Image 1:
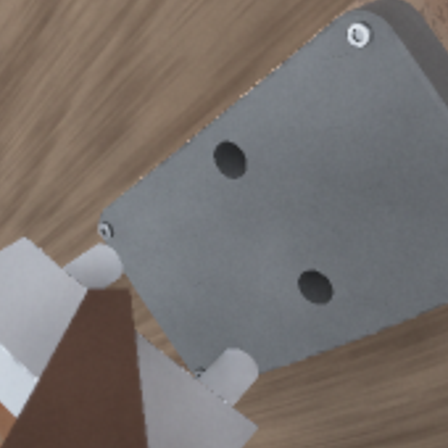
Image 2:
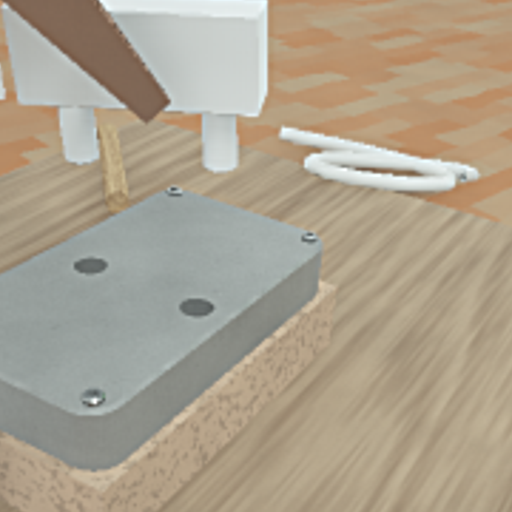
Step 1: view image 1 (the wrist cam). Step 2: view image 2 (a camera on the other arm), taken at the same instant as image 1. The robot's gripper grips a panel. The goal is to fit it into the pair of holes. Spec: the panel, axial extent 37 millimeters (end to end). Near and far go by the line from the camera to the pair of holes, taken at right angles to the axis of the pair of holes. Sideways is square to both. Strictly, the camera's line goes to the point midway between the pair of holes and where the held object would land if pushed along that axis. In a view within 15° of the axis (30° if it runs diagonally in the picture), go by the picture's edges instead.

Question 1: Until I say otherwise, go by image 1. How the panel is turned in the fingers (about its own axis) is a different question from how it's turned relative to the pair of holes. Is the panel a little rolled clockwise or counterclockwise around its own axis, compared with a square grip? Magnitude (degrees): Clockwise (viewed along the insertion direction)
21° clockwise
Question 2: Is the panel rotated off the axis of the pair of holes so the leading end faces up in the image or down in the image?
Up
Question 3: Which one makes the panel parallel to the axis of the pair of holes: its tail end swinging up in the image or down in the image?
Up
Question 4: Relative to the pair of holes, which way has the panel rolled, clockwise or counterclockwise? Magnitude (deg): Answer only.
25° counterclockwise
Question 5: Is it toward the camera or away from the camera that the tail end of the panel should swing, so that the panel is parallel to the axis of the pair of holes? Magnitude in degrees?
2° away
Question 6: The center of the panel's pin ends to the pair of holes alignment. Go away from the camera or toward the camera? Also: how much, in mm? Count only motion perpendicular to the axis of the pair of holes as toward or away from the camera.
8 mm toward
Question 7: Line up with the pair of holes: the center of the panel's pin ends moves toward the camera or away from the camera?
Toward
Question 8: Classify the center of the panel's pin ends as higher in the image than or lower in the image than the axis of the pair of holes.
Lower
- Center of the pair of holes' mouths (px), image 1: [273, 224]
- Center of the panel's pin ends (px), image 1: [173, 311]
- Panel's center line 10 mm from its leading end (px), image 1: [143, 337]
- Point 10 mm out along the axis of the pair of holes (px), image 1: [249, 243]
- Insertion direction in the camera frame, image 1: [0.65, -0.26, 0.71]
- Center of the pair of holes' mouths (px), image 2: [142, 286]
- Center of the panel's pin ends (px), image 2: [151, 162]
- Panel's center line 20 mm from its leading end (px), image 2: [144, 81]
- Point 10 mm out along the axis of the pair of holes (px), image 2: [141, 252]
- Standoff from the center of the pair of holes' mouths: 31 mm
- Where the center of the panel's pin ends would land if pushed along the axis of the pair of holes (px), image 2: [153, 271]
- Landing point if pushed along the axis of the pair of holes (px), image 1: [256, 246]
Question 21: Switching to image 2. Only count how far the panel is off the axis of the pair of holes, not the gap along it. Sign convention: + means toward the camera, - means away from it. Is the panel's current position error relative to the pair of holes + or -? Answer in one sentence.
The error is -.
